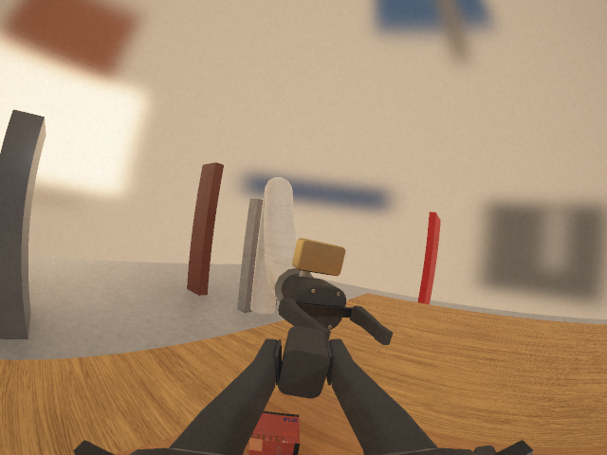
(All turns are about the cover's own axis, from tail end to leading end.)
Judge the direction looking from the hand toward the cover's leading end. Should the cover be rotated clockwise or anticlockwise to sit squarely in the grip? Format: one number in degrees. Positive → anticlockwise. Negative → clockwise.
12.3
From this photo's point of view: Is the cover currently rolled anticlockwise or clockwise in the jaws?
clockwise
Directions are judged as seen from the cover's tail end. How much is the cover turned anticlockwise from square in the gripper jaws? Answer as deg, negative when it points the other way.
-12.3
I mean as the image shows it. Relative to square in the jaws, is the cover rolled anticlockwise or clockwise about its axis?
clockwise
